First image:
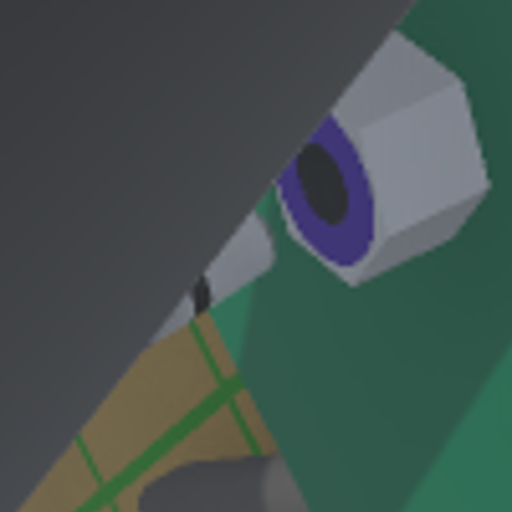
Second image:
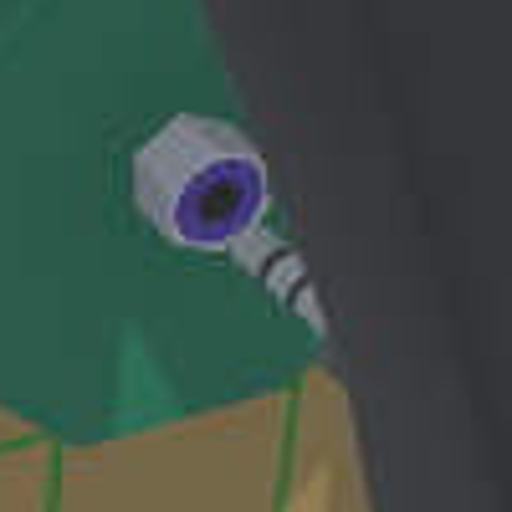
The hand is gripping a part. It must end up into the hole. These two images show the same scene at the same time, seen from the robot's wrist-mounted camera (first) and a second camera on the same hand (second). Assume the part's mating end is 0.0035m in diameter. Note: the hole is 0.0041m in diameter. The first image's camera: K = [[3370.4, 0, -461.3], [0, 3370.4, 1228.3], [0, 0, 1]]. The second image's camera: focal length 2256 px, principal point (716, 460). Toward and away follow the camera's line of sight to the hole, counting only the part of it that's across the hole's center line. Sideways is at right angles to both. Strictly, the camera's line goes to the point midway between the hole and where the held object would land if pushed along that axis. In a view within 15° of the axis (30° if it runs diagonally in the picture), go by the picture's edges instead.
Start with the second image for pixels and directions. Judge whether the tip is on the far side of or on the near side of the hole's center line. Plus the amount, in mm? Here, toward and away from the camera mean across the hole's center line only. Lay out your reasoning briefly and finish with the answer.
The second image: tip at (243, 237), hole at (219, 201)
The first image: tip at (258, 231), hole at (323, 183)
Let g be the gap along the axis, d the offset away from the second image's camera, and s the offset to the right in the second image
s ≈ -0.6 mm
In the second image it looks 3.3 mm out along the axis: 0.72 g + 0.69 d = 3.3
In the first image it looks 0.7 mm across the axis (down is positive): 0.76 d + 0.65 s = 0.7
Solving: g = 3.2 mm, d = 1.4 mm
=> 1.4 mm to the far side
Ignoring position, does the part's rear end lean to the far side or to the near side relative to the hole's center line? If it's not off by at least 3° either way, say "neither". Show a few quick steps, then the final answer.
If it were straight, the part would be seen about 47° from end-on
It's seen about 53° from end-on
Its rear end leans 53 - 47 = 6° to the far side, so its tip points to the near side
=> far side
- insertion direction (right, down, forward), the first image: [0.88, -0.45, 0.17]
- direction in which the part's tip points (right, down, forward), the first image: [0.82, -0.56, 0.13]
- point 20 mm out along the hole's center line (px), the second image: (356, 341)
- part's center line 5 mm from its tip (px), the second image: (283, 271)
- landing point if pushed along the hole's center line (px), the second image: (223, 215)
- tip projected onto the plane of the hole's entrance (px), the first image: (315, 204)
